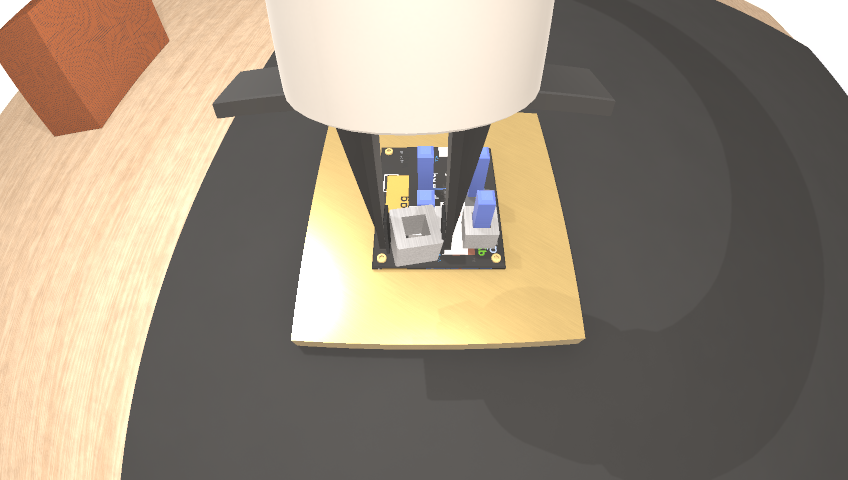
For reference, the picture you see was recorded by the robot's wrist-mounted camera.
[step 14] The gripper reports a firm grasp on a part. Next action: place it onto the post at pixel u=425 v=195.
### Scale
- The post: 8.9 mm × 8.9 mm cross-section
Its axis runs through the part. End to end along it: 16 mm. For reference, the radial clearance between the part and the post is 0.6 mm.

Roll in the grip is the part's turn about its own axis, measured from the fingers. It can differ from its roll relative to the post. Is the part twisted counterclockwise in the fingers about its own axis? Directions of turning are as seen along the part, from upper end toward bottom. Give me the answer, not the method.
yes
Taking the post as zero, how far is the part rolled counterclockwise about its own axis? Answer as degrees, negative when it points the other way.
13
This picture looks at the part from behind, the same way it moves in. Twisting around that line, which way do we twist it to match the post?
Clockwise.
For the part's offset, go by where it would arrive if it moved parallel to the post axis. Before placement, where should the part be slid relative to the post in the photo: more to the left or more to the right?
It should be slid more to the right.
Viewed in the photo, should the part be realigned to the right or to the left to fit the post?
Right
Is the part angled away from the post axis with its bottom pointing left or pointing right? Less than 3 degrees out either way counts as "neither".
left
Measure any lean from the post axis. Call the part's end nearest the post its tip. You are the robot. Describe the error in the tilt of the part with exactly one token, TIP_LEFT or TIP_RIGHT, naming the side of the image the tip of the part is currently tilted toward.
TIP_LEFT
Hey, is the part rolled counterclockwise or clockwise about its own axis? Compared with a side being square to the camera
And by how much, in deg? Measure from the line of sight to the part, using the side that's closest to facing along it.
counterclockwise, 21 degrees
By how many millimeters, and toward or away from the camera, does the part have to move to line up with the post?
30.8 mm away from the camera.
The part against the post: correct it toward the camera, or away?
away
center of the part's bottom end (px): (412, 244)
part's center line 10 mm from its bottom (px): (414, 233)
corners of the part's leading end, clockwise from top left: (387, 229), (428, 224), (438, 260), (395, 267)
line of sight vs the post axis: 36 degrees
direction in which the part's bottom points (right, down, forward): [-0.11, 0.49, 0.86]
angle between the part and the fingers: 13 degrees
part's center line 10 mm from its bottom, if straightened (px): (411, 233)
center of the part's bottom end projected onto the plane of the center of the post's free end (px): (412, 250)
